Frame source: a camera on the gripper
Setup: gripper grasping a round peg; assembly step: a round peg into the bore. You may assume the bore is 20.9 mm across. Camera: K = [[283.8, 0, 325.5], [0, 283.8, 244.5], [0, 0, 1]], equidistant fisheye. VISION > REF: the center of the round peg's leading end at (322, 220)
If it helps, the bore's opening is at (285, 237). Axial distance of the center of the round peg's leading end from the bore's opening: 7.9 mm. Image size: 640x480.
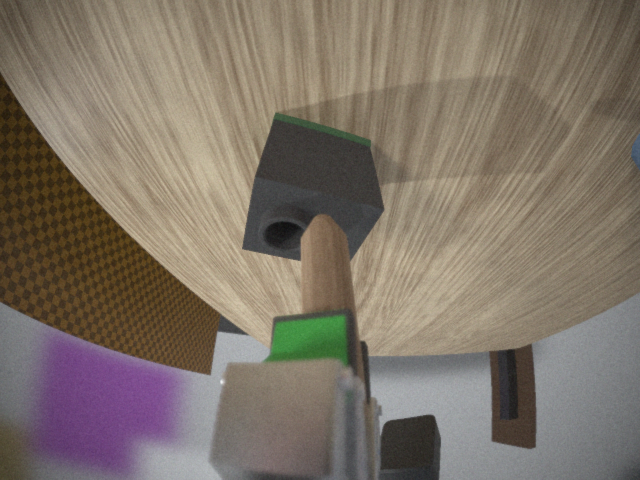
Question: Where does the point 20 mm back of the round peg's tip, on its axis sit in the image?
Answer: (325, 259)
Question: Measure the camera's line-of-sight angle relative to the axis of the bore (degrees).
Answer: 49
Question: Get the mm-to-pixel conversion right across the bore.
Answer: 2.0
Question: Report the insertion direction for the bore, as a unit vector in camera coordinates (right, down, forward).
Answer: [0.00, -0.77, 0.64]
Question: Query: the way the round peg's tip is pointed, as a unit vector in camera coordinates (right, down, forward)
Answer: [-0.06, -0.78, 0.62]
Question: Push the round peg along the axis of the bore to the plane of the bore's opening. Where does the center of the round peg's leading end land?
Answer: (322, 208)
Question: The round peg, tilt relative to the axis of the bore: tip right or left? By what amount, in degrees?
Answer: 3° left
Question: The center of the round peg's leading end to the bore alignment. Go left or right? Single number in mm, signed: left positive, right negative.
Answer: 16.2
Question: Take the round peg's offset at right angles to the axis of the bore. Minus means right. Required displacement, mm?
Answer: 16.2 mm
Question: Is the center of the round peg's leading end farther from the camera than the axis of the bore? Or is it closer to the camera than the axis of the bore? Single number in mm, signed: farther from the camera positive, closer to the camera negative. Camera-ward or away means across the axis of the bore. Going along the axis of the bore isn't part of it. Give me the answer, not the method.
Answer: -21.1
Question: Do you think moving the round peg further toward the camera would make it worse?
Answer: Yes
